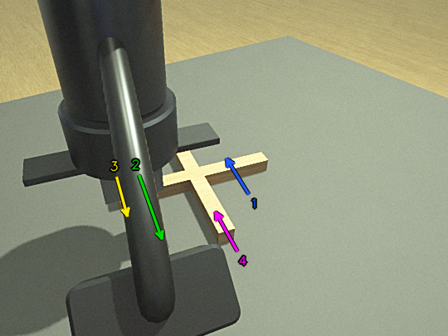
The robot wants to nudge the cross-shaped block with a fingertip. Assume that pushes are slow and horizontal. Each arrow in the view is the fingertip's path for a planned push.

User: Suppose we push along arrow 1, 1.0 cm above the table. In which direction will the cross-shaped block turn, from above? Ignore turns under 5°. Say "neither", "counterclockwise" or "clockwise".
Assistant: counterclockwise
